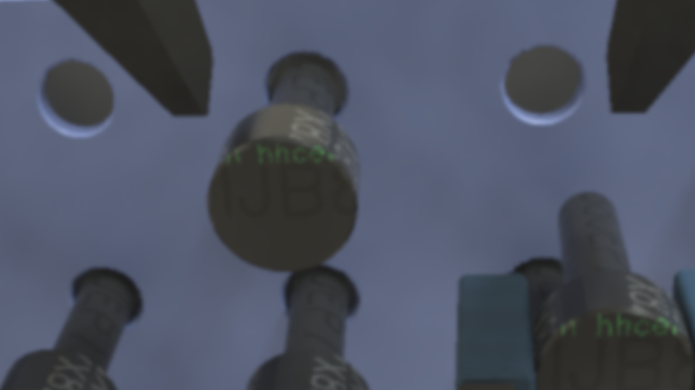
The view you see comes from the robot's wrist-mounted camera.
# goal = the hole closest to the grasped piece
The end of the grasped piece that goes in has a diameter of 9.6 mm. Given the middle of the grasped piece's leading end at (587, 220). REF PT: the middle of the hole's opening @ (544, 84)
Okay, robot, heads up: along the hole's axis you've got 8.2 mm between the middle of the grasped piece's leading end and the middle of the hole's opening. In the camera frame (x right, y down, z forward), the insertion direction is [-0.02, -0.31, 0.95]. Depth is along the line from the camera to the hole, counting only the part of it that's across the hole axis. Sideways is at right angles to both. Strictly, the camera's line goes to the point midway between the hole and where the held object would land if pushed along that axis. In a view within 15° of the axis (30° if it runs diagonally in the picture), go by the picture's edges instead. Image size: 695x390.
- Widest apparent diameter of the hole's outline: 79 px
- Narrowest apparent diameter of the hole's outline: 74 px
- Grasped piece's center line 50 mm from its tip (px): (611, 360)
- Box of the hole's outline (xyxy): [505, 46, 583, 121]
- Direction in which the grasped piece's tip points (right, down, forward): [0.09, -0.20, 0.98]
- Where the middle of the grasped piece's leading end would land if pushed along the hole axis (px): (580, 198)
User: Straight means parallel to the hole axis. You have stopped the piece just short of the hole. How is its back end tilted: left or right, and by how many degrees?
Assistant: Left, 3.2°
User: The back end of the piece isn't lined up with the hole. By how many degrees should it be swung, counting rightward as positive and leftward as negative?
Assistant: +3.2°
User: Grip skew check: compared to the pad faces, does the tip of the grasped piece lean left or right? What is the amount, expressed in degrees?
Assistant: Right, 2.0°
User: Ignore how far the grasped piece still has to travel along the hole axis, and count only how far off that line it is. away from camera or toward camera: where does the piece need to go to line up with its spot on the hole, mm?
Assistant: toward camera, 21 mm
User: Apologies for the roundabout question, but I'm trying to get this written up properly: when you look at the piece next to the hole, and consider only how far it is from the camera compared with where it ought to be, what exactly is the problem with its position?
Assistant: It's too far from the camera
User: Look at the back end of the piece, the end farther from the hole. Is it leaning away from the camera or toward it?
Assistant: Toward it
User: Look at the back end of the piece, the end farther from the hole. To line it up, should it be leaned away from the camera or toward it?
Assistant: Away
